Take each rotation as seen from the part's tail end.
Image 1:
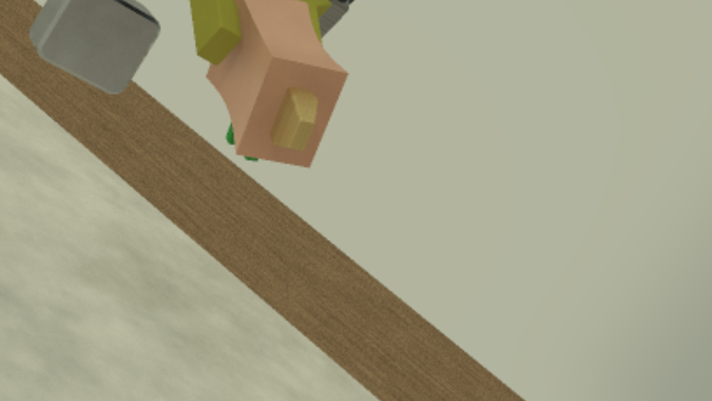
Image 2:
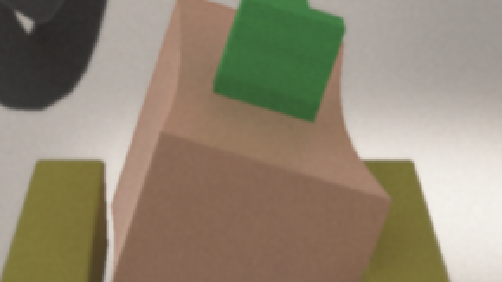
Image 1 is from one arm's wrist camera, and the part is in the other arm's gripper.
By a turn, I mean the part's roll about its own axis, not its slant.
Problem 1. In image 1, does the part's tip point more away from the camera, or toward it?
toward
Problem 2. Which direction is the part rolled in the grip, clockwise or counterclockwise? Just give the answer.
clockwise
